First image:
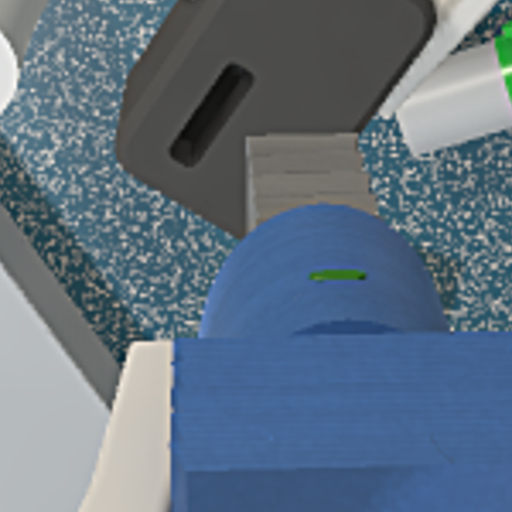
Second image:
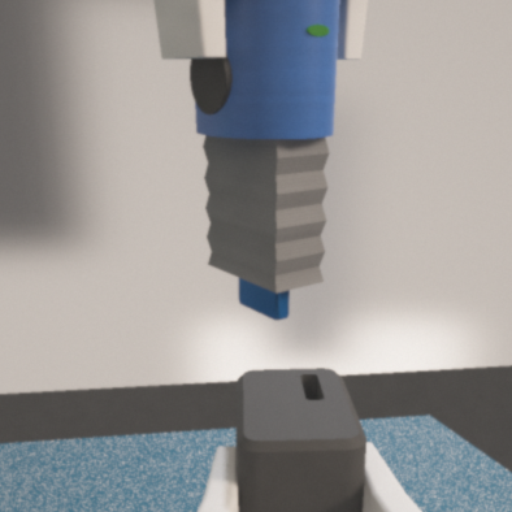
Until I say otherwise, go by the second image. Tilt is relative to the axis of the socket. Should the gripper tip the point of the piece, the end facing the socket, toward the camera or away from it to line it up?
Toward the camera

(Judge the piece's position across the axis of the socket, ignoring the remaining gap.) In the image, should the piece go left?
No

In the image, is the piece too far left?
Yes

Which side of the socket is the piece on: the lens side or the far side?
the lens side

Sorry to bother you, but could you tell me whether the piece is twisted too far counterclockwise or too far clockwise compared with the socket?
Counterclockwise

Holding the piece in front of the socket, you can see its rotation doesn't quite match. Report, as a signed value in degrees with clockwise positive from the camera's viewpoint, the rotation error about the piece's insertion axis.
-34 degrees

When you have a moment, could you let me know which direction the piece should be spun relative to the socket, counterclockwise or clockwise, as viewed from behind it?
Clockwise
